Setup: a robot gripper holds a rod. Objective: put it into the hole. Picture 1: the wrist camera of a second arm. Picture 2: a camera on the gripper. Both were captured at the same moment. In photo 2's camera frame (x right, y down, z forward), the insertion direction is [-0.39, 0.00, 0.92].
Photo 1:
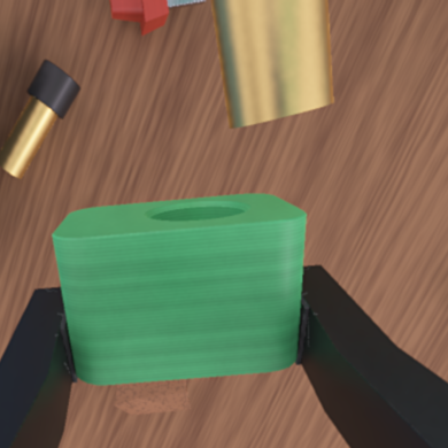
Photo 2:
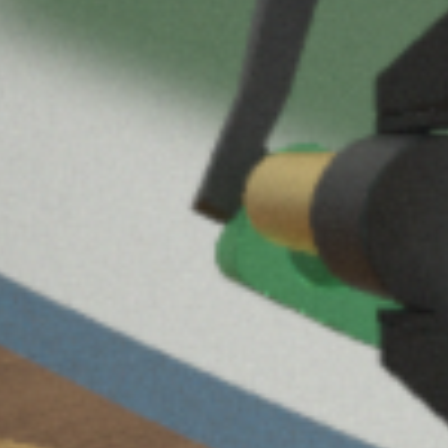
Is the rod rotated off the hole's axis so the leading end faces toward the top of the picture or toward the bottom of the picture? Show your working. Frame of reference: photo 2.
Leading end at [289, 198]
50 mm back along its center line: [408, 218]
If it were straight, that would be at [365, 189]
The difference has a component of 28.2 px toward the bottom of the picture
At about 7.14 px/mm, that's 28.2 / 7.14 = 3.9 mm
Its tail end leans asin(3.9 / 50) = 4° that way, so its leading end points toward the top of the picture
Final answer: Up
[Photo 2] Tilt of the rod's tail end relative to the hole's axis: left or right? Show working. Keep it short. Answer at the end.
Leading end at [289, 198]
50 mm back along its center line: [408, 218]
If it were straight, that would be at [365, 189]
The difference has a component of 43.6 px right
At about 6.81 px/mm, that's 43.6 / 6.81 = 6.4 mm
Its tail end leans asin(6.4 / 50) = 7° that way, so its leading end points left
Final answer: Right
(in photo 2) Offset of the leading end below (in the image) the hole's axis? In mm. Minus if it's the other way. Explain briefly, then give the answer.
Leading end at [289, 198], hole at [333, 242]
Gap along the axis ≈ 15.0 mm
Pushed straight in, it lands at [273, 200]
Its miss has a component of 42.3 px toward the top of the picture
Scale that way ≈ 5.05 px/mm
Offset = 42.3 / 5.05 = 8.4 mm
Final answer: -8.4
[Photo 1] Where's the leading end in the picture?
[279, 115]
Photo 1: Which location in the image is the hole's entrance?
[196, 209]
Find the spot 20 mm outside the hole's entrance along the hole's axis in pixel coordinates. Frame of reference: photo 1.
[192, 91]
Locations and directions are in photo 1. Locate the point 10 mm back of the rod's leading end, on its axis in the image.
[272, 49]
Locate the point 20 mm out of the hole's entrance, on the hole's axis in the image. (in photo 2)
[361, 244]
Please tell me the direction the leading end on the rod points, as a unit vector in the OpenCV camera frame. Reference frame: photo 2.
[-0.50, -0.08, 0.86]
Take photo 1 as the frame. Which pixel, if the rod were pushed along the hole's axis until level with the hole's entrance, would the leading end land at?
[276, 204]
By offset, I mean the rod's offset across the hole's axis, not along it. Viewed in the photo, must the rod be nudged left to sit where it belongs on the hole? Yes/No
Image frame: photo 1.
Yes
